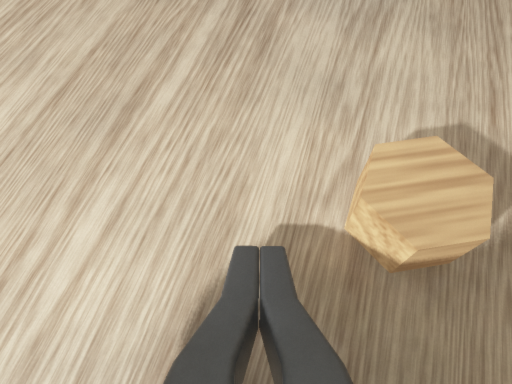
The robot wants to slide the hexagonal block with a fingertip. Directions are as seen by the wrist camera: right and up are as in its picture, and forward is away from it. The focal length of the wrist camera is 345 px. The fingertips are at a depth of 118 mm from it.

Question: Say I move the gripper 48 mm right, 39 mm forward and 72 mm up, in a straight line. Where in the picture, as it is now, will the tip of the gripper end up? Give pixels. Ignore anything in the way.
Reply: (364, 85)

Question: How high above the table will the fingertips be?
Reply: 11 mm

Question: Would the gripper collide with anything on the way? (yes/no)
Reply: yes
